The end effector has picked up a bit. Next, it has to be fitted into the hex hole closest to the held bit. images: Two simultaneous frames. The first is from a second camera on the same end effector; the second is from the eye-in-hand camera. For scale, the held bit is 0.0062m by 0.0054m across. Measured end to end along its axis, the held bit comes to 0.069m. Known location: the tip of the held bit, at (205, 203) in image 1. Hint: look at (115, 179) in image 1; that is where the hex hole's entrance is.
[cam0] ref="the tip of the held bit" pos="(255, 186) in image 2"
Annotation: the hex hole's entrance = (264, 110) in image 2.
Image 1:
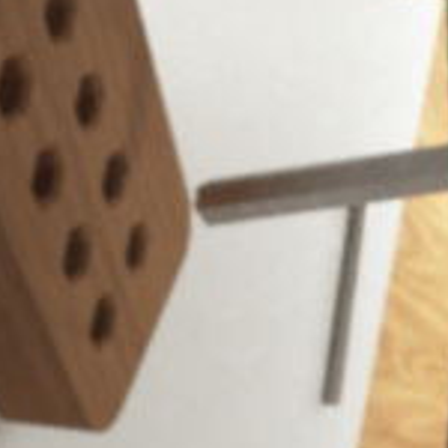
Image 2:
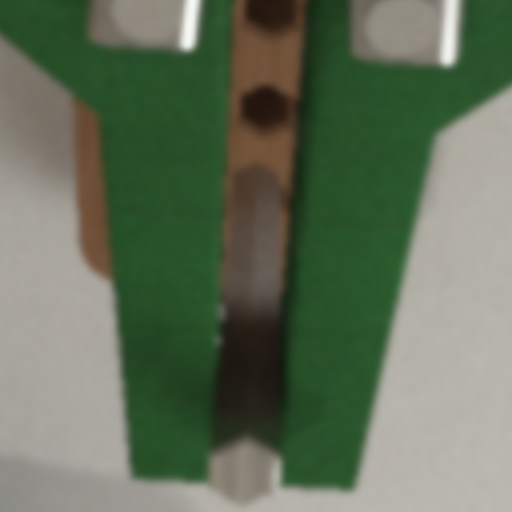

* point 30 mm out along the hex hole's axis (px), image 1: (346, 205)
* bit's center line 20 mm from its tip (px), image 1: (344, 182)
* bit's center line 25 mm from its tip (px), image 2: (252, 265)
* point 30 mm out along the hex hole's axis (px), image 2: (258, 282)
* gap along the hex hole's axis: 11.6 mm
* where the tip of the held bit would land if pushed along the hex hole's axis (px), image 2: (258, 123)
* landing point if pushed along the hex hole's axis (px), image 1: (117, 193)
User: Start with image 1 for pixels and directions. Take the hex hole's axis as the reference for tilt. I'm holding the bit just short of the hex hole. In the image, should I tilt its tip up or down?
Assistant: Up
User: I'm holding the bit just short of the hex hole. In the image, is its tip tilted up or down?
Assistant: Down
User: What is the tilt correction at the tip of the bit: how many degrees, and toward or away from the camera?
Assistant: 16° toward the camera
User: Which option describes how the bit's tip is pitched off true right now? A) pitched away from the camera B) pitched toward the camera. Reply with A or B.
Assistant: A
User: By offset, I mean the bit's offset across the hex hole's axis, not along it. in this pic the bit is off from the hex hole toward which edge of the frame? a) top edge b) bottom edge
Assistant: b
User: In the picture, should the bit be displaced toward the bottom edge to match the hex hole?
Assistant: No
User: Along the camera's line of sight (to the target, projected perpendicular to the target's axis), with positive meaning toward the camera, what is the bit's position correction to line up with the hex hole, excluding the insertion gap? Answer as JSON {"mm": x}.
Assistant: {"mm": 1.2}
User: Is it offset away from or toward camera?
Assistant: Away
